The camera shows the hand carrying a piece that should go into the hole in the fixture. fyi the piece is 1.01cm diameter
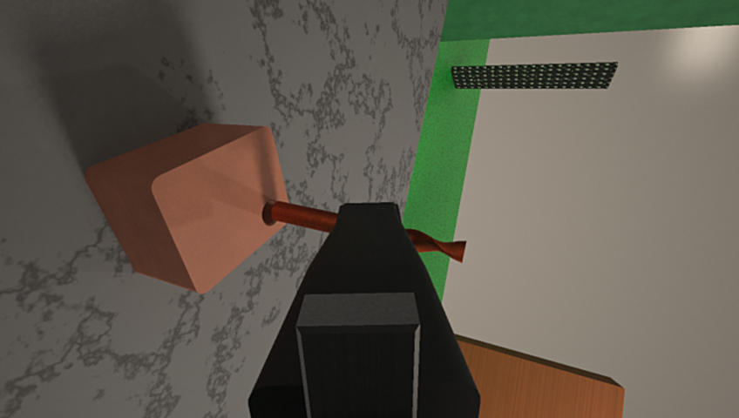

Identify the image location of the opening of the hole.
[271, 212]
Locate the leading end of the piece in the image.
[275, 210]
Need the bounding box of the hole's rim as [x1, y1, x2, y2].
[263, 201, 278, 224]
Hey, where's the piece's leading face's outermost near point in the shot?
[271, 209]
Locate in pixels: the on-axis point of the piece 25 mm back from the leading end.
[319, 220]
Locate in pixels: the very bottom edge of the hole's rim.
[269, 224]
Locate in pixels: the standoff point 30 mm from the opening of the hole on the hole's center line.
[321, 221]
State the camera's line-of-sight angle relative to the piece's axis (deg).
57.4
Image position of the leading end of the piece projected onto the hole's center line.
[274, 213]
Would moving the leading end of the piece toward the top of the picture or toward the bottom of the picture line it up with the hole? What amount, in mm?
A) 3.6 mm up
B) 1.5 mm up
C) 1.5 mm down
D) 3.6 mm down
C
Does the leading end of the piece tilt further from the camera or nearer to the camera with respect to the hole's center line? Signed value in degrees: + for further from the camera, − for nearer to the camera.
-6.0
